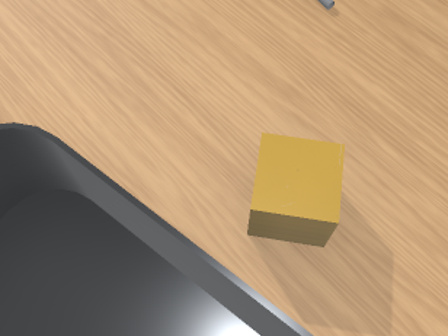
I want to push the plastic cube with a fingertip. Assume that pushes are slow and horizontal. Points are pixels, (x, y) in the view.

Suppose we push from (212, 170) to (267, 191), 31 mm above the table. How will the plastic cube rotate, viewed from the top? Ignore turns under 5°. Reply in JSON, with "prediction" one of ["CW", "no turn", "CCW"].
{"prediction": "CCW"}
